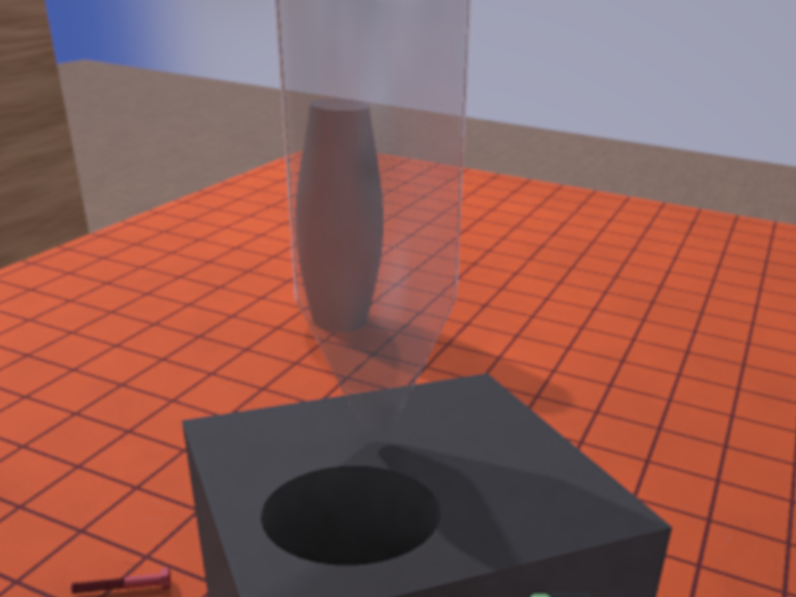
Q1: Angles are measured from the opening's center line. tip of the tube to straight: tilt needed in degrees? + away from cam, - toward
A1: -2°
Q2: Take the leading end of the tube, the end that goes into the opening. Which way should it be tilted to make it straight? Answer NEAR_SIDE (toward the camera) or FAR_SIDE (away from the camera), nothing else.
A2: NEAR_SIDE
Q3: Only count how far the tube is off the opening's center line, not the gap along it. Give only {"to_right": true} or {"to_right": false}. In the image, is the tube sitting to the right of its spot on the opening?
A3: {"to_right": true}
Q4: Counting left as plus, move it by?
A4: 5 mm
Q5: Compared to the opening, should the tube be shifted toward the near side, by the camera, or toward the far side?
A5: Toward the near side, 23 mm.
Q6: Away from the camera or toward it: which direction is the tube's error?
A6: Away from the camera.
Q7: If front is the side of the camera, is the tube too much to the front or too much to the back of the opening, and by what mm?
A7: Too much to the back, 23 mm.
